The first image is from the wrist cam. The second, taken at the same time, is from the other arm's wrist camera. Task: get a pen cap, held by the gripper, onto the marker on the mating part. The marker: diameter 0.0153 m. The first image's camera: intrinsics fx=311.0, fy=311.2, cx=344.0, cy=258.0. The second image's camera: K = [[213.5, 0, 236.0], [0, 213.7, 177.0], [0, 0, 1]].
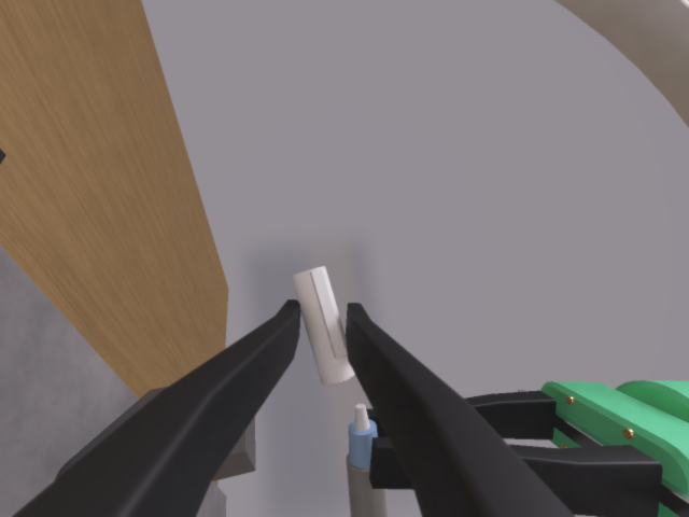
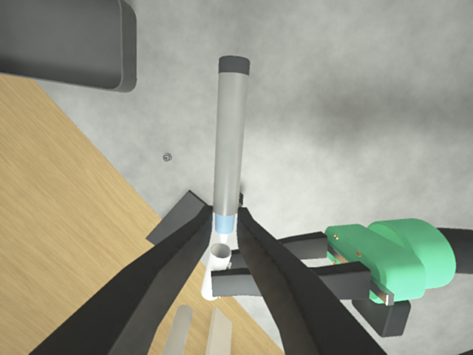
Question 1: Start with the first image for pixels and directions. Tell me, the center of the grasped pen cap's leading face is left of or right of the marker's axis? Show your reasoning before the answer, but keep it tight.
Leading end at (338, 377), marker at (360, 406)
Gap along the axis ≈ 14.9 mm
Pushed straight on, it lands at (341, 407)
Its miss has a component of 19.3 px left
Scale that way ≈ 2.04 px/mm
Offset = 19.3 / 2.04 = 9.5 mm
So: left

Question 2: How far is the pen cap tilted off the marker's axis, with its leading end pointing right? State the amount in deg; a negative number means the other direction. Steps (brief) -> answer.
Leading end at (338, 377)
50 mm back along its center line: (310, 279)
If it were straight, that would be at (330, 276)
The difference has a component of 20.8 px left
At about 2.04 px/mm, that's 20.8 / 2.04 = 10.2 mm
Its rear end leans asin(10.2 / 50) = 12° that way, so its leading end points right
So: 12

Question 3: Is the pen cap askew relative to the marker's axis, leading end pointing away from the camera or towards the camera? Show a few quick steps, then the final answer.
If it were straight, the pen cap would be seen about 67° from end-on
It's seen about 75° from end-on
Its rear end leans 75 - 67 = 8° away from the camera, so its leading end points towards the camera
So: towards
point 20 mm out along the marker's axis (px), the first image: (357, 366)
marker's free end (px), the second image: (223, 241)
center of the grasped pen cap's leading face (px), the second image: (221, 250)
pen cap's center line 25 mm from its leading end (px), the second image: (215, 270)
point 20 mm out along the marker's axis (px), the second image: (222, 263)
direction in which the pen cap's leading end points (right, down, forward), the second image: [0.22, -0.86, -0.45]
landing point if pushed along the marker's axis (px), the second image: (222, 234)
